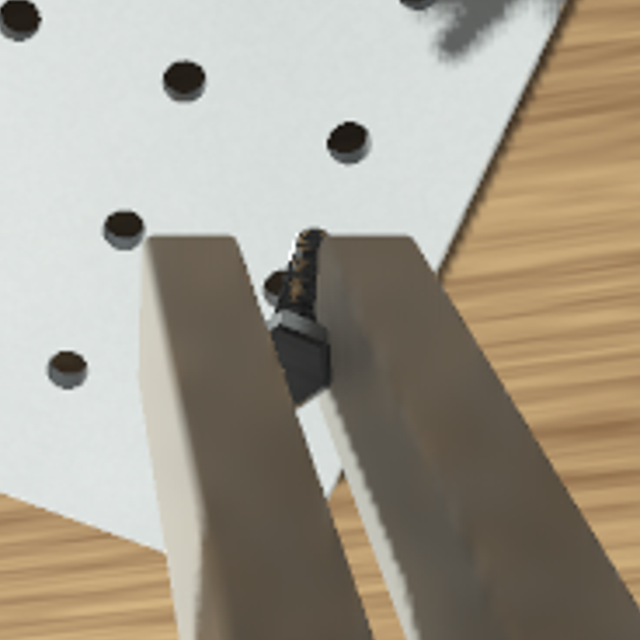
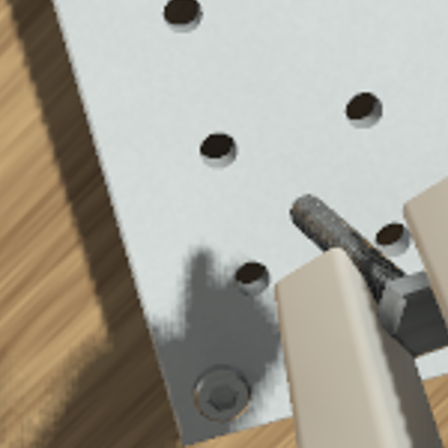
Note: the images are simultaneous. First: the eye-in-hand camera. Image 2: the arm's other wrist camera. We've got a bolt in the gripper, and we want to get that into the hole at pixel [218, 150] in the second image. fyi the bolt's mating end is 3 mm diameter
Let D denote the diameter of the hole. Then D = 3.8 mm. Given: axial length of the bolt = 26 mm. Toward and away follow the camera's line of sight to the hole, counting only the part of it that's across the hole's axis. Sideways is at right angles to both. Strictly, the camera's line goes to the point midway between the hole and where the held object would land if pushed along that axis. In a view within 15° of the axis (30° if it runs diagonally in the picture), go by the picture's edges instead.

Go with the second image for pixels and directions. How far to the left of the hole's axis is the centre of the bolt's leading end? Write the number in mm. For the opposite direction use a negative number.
-5

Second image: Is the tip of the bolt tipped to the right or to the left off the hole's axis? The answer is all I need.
Left

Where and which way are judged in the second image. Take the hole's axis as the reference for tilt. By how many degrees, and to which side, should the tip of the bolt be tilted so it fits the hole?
9° to the right

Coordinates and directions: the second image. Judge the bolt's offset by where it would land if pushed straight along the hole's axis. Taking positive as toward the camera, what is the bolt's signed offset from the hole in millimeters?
+1 mm

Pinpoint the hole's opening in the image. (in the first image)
(349, 143)

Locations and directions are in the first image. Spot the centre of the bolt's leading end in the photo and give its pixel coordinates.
(314, 246)

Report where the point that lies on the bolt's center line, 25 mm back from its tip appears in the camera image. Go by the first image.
(286, 365)

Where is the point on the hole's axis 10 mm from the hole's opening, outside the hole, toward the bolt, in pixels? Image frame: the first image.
(361, 177)

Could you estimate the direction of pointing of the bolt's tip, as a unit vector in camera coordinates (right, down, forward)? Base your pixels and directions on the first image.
[0.23, -0.26, 0.94]

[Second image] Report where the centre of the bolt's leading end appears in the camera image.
(306, 211)

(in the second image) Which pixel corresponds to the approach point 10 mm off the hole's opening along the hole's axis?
(231, 182)

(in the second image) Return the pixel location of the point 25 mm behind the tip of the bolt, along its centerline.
(424, 318)

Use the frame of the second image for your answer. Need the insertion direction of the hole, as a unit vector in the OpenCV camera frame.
[-0.09, -0.33, 0.94]

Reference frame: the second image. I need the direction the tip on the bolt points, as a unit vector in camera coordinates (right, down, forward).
[-0.23, -0.28, 0.93]

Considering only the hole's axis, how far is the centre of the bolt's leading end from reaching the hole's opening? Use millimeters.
27 mm

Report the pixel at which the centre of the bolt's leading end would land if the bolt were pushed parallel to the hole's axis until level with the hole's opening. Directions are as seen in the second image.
(260, 121)

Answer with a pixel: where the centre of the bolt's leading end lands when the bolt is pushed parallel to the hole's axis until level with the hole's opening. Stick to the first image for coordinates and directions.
(289, 143)

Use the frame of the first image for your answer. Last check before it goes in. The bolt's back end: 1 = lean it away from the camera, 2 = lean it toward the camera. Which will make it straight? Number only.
1

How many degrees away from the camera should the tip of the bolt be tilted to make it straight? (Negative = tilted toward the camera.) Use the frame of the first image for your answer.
-5°

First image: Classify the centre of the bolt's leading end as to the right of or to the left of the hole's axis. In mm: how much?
Left, 5 mm

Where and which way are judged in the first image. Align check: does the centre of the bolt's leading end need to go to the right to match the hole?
Yes
